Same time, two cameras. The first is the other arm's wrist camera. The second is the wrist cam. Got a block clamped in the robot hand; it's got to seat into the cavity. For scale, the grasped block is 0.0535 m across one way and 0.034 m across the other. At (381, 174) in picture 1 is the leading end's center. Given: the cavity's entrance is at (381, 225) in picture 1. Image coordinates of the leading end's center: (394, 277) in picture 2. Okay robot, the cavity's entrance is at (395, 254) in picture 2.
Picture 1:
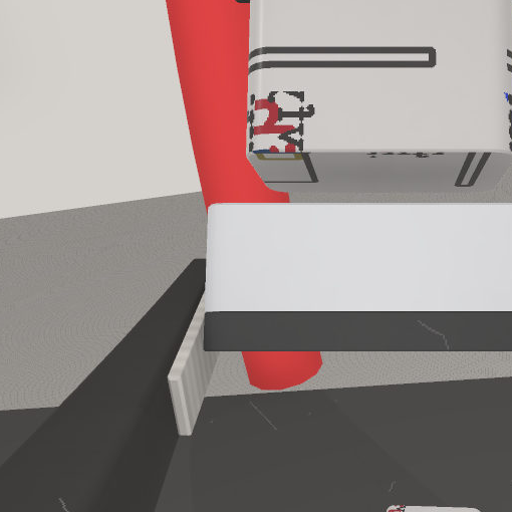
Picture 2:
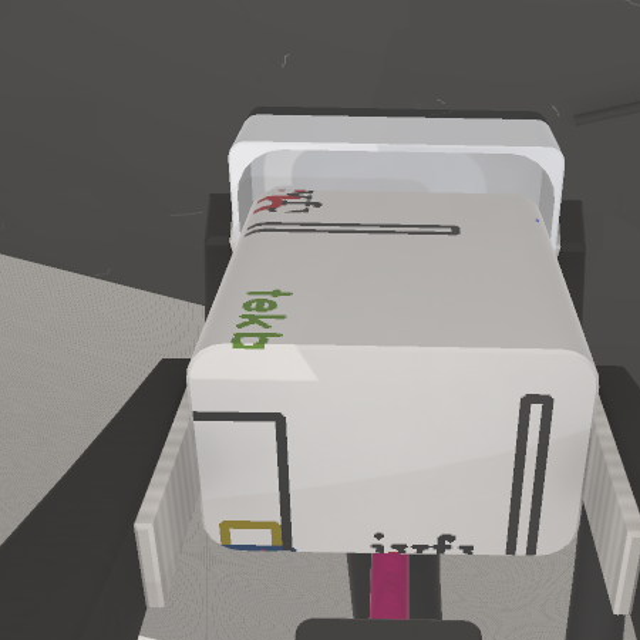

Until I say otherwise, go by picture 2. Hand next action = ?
It's lined up and straight, so guide it straight in.

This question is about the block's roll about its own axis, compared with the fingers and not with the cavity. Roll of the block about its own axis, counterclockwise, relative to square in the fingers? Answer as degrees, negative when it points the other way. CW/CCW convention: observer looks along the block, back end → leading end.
0
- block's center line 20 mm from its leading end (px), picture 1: (381, 85)
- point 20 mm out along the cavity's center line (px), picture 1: (381, 134)
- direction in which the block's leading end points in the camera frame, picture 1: [0.00, 0.99, -0.13]
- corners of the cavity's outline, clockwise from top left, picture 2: (234, 148), (559, 154), (538, 349), (247, 344)
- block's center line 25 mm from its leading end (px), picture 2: (393, 338)
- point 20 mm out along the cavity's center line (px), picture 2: (394, 297)
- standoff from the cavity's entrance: 11.0 mm
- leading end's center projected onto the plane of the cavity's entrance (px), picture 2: (395, 254)
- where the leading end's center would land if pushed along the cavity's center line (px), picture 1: (381, 225)
